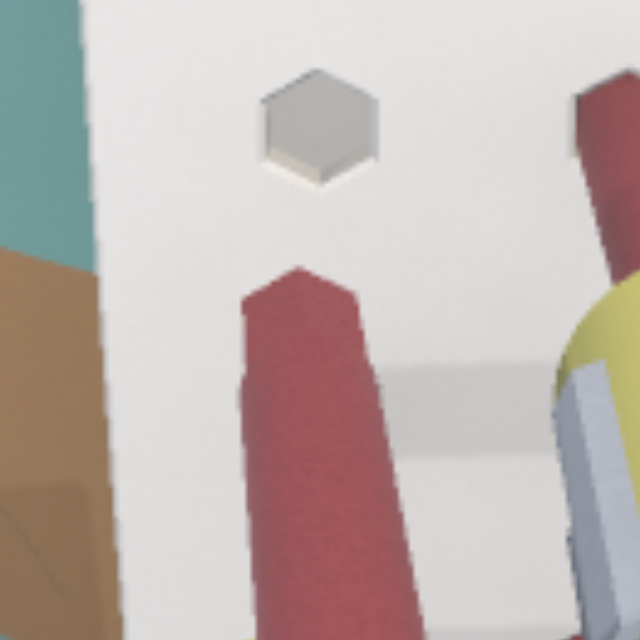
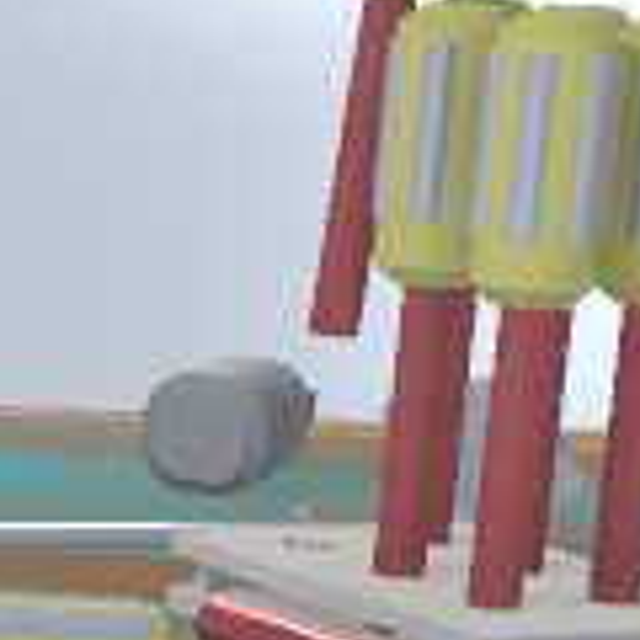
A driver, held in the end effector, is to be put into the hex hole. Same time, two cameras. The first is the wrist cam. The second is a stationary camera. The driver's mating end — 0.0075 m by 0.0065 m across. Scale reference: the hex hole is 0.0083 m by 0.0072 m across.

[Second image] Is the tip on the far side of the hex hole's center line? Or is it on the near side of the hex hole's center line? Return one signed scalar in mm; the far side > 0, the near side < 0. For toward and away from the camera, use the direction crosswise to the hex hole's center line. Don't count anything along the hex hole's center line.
-1
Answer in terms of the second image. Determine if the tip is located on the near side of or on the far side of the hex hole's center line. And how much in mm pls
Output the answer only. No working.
near side, 1 mm
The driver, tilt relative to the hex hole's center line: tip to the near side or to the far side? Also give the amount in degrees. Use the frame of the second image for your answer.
near side, 2°
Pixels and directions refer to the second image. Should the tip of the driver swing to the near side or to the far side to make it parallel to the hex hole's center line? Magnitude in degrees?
far side, 2°
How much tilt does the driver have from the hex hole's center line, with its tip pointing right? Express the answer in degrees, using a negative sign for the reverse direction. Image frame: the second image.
-3
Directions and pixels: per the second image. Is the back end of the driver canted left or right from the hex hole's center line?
right
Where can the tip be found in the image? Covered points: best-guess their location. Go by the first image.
[299, 323]
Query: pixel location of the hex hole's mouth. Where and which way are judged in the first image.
[318, 131]
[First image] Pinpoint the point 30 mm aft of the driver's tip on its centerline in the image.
[331, 569]
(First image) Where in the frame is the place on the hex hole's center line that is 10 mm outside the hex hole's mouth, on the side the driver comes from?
[316, 177]
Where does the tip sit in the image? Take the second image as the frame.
[332, 335]
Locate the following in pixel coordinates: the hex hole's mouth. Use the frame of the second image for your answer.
[309, 543]
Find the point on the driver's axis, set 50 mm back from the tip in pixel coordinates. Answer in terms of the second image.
[388, 7]
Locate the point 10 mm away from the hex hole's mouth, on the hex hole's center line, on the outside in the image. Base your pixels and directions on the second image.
[316, 480]
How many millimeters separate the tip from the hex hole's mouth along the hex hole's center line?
33 mm
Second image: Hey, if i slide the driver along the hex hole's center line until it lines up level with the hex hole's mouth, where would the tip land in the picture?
[310, 545]
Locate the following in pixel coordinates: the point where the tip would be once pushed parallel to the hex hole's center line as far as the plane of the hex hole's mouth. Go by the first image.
[308, 147]
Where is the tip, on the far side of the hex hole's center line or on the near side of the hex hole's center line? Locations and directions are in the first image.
far side
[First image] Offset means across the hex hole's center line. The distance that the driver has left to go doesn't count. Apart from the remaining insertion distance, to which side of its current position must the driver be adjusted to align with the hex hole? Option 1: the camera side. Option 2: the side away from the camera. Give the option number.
1
